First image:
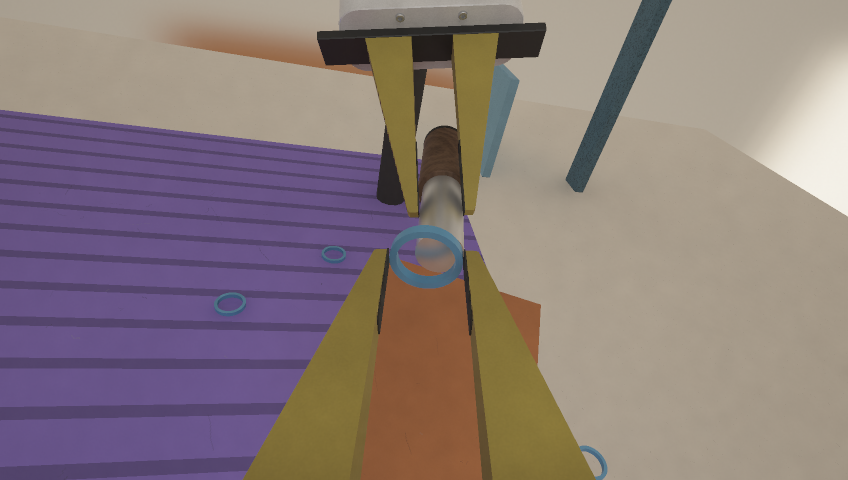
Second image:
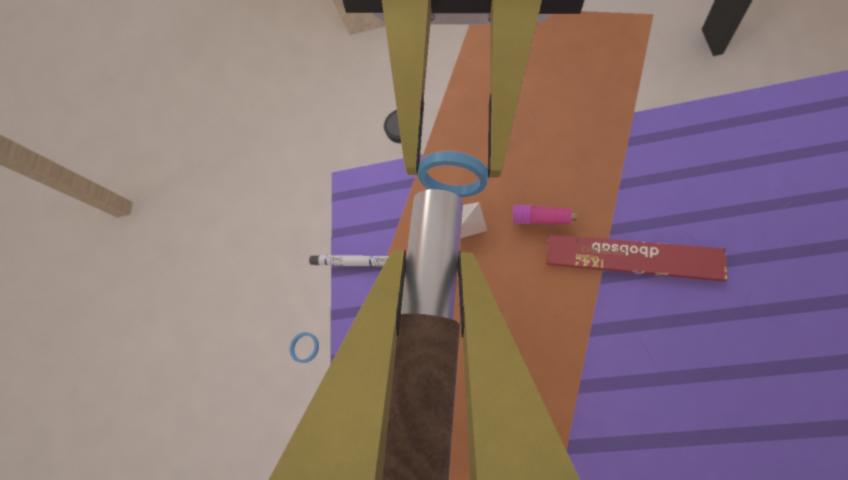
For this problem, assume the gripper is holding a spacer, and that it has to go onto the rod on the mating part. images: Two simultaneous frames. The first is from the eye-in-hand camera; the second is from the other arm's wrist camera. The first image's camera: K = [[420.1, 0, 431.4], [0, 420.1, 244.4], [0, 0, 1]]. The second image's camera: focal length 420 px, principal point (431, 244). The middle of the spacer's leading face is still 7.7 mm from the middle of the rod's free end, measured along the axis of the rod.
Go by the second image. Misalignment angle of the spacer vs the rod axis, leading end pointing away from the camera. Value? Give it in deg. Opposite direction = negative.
-1
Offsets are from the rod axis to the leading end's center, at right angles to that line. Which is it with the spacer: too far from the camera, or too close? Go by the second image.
Too close to the camera, 5.7 mm.
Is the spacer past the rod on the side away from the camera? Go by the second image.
No
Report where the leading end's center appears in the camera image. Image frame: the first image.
(426, 254)
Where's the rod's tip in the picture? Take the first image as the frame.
(439, 253)
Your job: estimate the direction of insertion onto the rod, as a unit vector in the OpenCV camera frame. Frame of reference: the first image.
[0.04, -0.60, 0.80]
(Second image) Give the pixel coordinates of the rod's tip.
(438, 201)
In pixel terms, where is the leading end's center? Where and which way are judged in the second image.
(452, 180)
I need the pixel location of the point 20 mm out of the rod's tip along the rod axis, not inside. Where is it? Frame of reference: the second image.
(442, 162)
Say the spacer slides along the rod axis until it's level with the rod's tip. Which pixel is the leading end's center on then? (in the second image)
(450, 196)
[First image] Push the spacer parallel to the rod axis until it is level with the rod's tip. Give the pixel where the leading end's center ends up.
(427, 243)
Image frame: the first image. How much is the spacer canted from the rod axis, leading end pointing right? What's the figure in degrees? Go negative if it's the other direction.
3
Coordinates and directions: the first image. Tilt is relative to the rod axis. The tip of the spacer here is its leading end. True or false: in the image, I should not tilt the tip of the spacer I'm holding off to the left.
False
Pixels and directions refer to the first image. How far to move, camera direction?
5.3 mm away from the camera.
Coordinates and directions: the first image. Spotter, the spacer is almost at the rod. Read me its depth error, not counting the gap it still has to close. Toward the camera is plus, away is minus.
+5.3 mm
